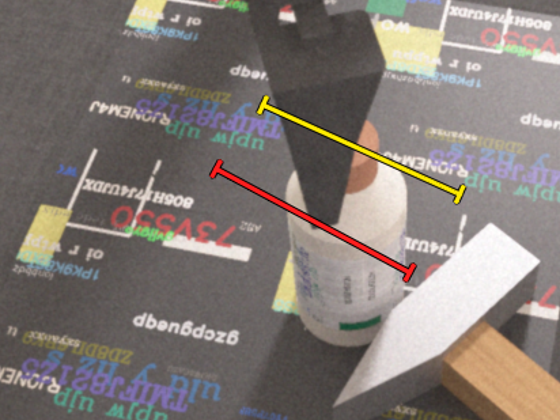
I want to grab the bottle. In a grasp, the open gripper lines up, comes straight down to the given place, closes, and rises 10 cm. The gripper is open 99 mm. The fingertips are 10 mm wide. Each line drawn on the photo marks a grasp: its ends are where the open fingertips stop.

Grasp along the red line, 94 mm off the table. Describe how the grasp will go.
It slips out as the fingers close.
